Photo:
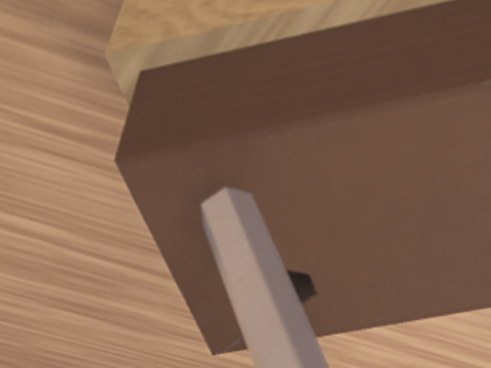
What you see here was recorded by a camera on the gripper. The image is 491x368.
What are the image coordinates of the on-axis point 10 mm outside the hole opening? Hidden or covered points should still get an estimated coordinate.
(287, 340)
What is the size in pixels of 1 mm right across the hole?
6.8
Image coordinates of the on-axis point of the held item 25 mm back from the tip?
(284, 349)
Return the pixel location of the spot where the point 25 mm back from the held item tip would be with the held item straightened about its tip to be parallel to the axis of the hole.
(209, 361)
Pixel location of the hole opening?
(289, 289)
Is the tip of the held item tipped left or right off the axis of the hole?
left
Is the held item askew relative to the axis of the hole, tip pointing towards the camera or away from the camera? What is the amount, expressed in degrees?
away, 3 degrees
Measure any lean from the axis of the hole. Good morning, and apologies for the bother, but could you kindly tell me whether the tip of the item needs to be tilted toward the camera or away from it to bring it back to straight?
Toward
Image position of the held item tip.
(227, 210)
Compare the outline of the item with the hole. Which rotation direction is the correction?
Counterclockwise
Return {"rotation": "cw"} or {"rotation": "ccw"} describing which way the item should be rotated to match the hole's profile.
{"rotation": "ccw"}
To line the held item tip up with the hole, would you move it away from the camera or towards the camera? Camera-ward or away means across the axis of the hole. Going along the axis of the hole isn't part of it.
away
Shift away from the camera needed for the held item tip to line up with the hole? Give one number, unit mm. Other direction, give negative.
19.5
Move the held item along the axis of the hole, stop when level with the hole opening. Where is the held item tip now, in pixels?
(230, 182)
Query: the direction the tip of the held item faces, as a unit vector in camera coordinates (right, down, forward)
[-0.32, -0.58, 0.75]
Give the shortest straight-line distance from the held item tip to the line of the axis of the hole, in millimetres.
21.6 mm
